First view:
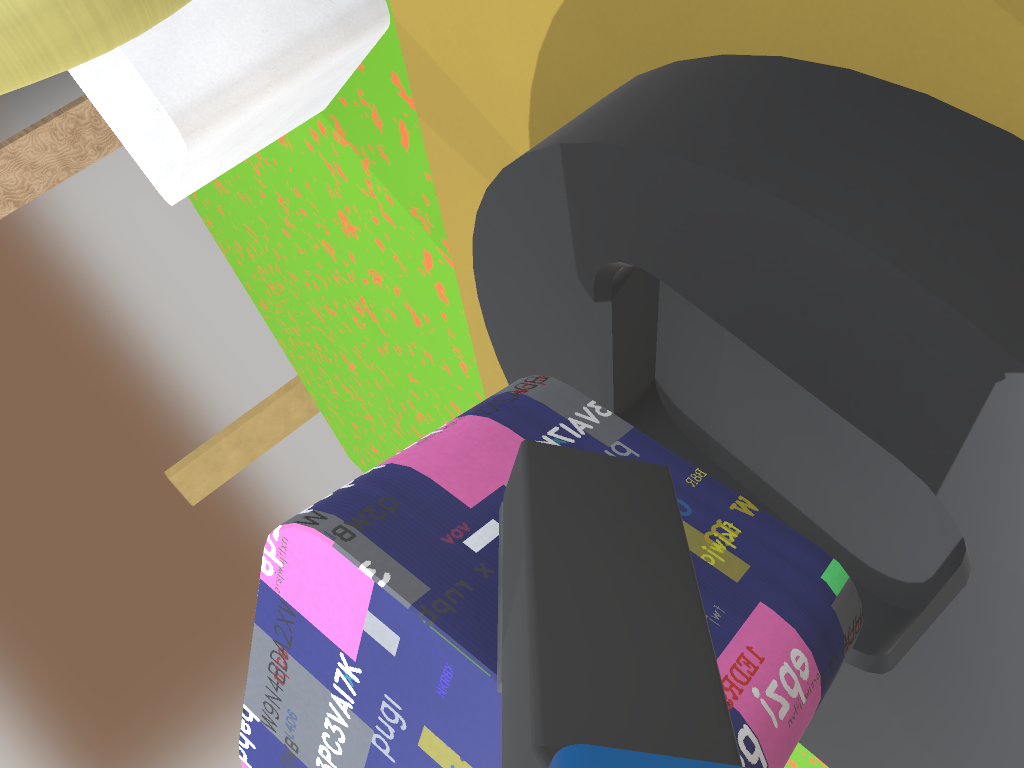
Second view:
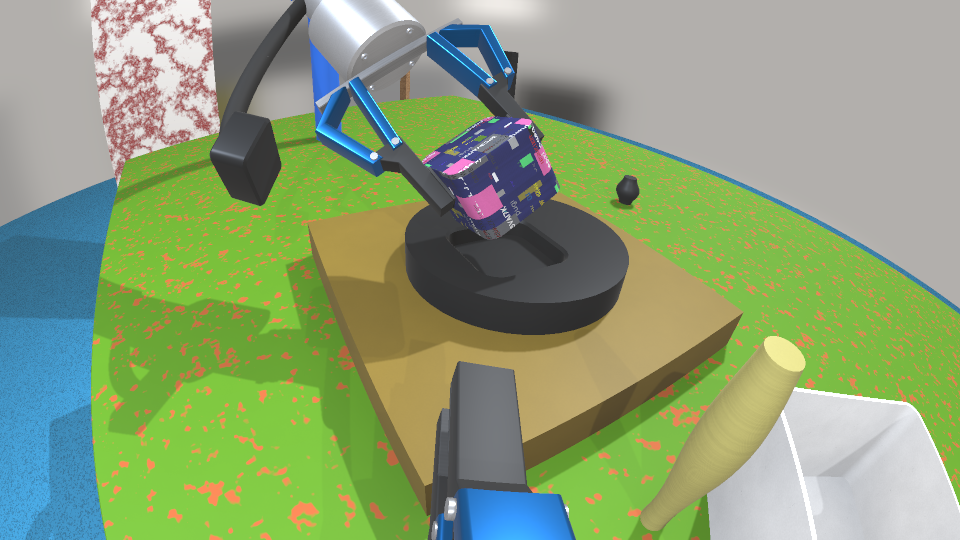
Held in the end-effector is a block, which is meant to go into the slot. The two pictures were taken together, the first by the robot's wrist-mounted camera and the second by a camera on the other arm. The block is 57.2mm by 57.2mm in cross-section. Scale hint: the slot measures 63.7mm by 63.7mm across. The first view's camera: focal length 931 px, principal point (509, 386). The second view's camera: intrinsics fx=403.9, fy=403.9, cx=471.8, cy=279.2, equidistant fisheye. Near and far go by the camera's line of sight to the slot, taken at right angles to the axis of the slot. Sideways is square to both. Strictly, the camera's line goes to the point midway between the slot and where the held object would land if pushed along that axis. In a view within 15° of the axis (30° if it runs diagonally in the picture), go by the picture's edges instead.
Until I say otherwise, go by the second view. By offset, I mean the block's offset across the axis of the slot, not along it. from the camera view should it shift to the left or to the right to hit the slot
to the right
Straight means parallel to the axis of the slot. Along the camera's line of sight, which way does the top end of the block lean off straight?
Toward the camera
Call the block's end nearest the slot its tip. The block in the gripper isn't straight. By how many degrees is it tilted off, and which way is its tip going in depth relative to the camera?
9.5°, tip away from the camera
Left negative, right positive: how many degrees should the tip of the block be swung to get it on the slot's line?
-29.1°
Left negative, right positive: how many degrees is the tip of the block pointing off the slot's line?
29.1°
